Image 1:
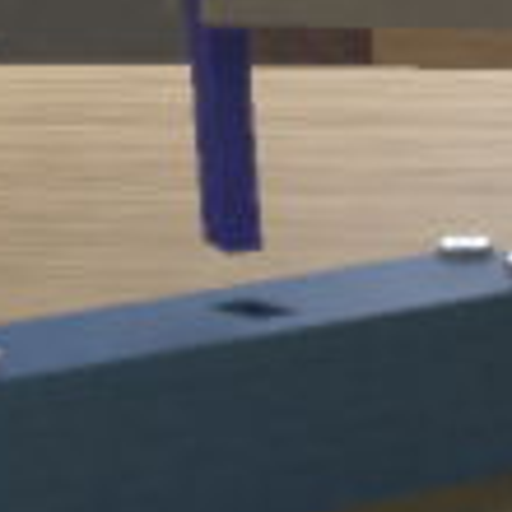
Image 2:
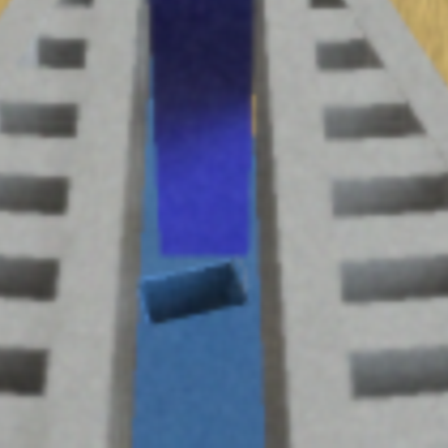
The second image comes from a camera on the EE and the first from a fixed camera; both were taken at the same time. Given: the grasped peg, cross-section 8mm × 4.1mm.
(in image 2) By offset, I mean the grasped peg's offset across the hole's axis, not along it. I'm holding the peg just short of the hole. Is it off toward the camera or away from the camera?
It's off away from the camera.
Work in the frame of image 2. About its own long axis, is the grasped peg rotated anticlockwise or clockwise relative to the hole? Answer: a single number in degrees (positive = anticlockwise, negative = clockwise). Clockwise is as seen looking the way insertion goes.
-16.7
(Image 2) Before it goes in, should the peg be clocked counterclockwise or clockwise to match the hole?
counterclockwise
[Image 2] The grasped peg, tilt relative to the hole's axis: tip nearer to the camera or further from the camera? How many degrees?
Nearer, 2.6 degrees
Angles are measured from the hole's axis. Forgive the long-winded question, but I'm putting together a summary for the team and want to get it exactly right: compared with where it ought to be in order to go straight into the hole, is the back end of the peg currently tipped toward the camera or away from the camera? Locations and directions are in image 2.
Away
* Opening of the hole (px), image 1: (253, 309)
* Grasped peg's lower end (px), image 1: (232, 246)
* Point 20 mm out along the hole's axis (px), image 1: (247, 118)
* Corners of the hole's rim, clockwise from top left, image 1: (208, 306), (249, 299), (298, 311), (257, 319)
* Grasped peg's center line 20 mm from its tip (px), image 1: (219, 57)
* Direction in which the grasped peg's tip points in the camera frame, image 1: [0.06, 0.99, 0.08]
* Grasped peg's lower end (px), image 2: (204, 241)
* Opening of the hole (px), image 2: (191, 291)
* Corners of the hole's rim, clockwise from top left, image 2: (137, 280), (229, 261), (245, 301), (151, 322)
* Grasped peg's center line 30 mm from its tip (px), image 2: (201, 15)
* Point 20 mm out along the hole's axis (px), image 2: (191, 171)
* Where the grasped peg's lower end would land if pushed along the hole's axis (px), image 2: (204, 277)
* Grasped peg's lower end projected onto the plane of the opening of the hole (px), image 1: (234, 308)
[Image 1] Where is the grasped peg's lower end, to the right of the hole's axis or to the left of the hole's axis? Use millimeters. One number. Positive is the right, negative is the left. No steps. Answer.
-2
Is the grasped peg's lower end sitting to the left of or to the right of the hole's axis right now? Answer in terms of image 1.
Left
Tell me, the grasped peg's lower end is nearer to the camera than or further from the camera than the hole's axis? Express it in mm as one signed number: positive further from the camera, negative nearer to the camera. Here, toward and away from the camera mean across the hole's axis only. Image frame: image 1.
1
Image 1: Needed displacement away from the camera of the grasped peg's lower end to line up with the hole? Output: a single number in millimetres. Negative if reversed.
-1
